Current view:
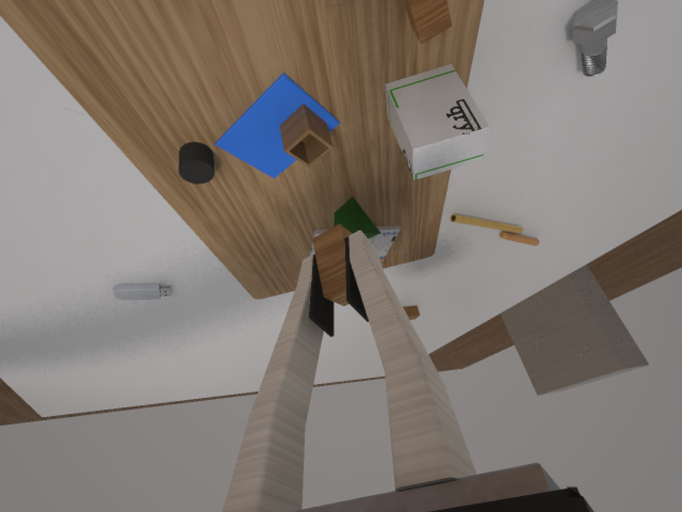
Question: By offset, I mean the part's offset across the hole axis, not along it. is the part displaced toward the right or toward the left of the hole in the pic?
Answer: toward the right
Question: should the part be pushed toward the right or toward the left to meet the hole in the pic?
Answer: toward the left
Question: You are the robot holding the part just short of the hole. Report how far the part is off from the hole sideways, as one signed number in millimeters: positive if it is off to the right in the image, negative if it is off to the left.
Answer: +2.3 mm
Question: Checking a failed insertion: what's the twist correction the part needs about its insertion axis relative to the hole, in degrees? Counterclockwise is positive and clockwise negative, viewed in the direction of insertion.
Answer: 8°
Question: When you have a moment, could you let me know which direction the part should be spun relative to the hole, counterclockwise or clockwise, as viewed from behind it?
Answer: Counterclockwise
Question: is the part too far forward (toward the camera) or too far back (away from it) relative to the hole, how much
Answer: too far forward, 4.7 mm
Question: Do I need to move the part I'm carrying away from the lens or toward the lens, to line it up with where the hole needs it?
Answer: I need to move it away from the lens.
